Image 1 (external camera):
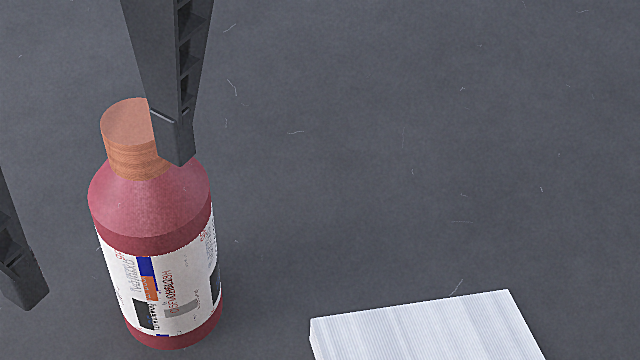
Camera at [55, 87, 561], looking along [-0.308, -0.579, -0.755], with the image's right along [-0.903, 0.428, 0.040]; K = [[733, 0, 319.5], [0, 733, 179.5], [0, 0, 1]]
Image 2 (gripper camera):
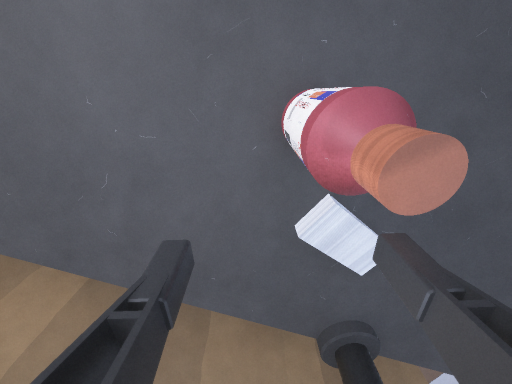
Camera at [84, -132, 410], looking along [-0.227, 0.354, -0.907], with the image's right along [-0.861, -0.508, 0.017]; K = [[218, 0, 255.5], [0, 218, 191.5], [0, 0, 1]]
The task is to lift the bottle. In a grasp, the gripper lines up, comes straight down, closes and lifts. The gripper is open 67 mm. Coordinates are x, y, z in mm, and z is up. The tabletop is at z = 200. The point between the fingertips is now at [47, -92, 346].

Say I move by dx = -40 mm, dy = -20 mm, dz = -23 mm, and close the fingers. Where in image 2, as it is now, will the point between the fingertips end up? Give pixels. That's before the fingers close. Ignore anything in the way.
[371, 221]

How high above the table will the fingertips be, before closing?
123 mm

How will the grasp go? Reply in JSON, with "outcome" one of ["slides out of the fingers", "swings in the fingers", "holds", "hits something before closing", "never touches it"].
{"outcome": "never touches it"}

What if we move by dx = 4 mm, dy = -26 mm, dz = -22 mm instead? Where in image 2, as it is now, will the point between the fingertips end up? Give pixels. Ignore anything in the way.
[303, 167]

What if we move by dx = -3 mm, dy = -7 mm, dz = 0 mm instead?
[301, 240]
